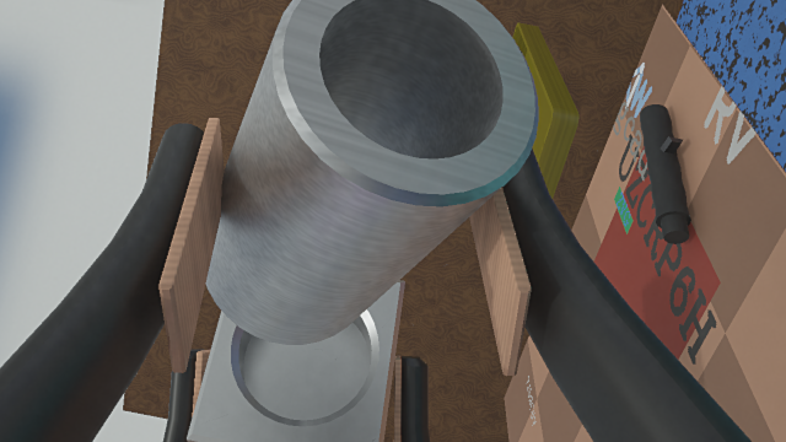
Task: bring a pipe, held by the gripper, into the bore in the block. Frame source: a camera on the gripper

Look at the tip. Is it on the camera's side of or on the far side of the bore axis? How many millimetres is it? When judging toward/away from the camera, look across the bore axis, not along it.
camera's side, 3 mm
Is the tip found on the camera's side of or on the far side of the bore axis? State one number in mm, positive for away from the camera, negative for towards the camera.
-3
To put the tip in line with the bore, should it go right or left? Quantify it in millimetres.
0 mm
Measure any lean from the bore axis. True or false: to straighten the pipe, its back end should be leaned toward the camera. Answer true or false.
false
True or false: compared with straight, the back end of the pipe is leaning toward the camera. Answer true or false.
true
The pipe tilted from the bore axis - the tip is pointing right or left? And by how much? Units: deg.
left, 16 deg
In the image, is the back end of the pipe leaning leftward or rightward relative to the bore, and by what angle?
Rightward, 16°
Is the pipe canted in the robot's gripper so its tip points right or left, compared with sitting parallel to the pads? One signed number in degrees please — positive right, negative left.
-17
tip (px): (291, 252)
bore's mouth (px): (304, 348)
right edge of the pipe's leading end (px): (375, 248)
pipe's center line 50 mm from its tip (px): (368, 138)
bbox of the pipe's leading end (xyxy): [200, 170, 376, 344]
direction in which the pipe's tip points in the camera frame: [-0.28, 0.49, 0.82]
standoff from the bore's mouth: 68 mm
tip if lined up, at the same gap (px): (291, 240)
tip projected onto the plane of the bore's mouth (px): (304, 358)
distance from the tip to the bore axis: 3 mm
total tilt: 17 deg
